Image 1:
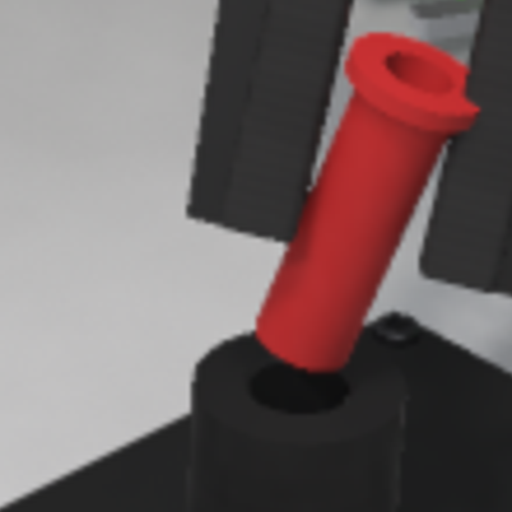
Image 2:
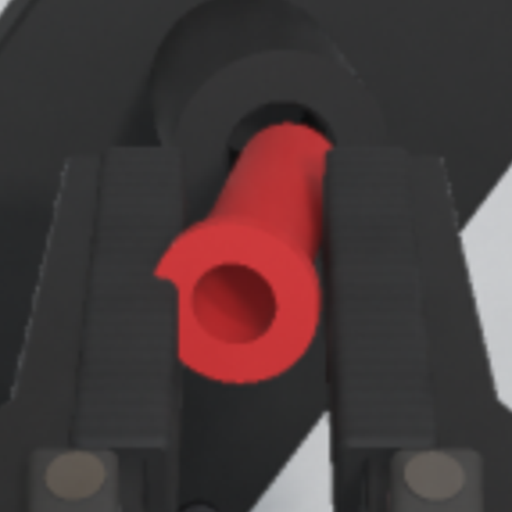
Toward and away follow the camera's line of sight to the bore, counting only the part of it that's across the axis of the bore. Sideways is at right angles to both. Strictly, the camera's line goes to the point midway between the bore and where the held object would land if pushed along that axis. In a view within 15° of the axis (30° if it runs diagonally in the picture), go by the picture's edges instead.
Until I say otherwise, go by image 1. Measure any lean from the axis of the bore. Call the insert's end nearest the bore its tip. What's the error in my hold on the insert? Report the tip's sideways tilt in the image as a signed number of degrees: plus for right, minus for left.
-18°
